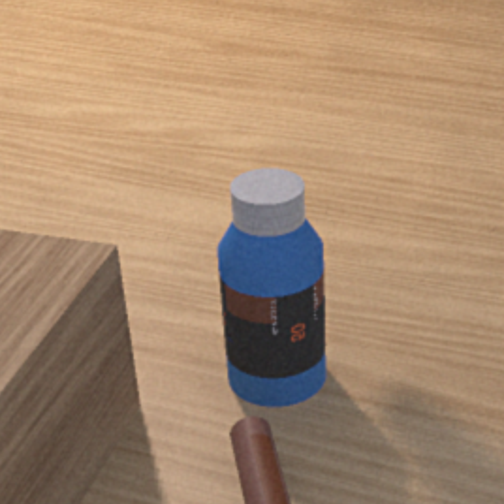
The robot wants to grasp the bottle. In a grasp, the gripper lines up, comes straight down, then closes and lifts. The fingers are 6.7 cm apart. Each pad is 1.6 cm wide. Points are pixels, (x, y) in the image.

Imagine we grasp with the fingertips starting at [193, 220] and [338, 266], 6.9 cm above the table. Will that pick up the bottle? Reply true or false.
true
